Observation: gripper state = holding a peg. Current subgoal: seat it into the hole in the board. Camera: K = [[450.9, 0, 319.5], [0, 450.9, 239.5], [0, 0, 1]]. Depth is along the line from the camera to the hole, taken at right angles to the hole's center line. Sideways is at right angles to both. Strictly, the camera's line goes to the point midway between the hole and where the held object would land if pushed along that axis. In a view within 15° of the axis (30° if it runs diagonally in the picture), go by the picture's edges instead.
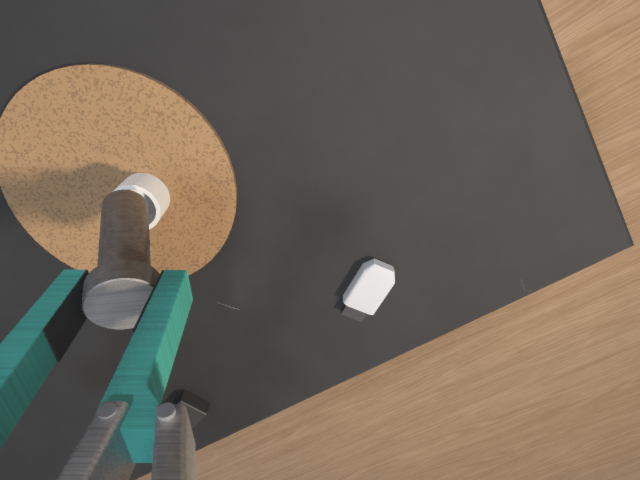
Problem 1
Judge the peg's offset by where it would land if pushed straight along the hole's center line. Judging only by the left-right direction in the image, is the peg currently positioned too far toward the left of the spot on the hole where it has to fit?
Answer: Yes
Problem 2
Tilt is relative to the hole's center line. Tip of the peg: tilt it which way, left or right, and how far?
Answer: 22° to the right
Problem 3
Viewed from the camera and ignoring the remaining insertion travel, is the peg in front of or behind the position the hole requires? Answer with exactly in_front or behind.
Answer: in_front
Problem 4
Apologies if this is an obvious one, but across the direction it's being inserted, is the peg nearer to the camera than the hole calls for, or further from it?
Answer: nearer
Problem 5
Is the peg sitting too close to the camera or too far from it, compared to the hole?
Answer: Too close
